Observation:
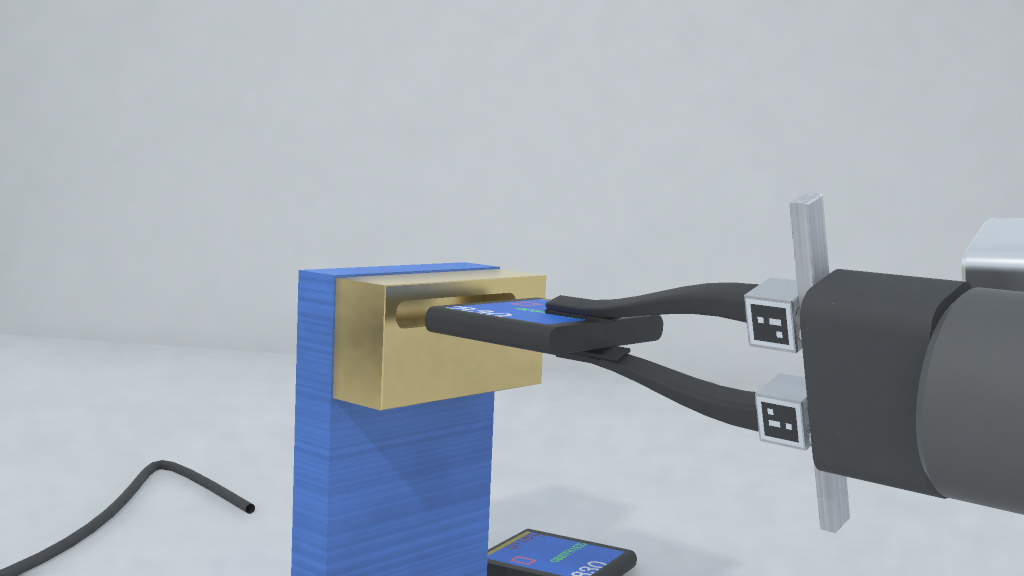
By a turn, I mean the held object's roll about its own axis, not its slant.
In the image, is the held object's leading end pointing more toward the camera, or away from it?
Away
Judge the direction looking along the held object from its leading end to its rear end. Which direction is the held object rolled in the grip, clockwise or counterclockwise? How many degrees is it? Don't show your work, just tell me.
Counterclockwise, 18°
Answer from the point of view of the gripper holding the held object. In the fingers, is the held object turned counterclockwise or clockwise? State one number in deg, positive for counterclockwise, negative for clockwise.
-18
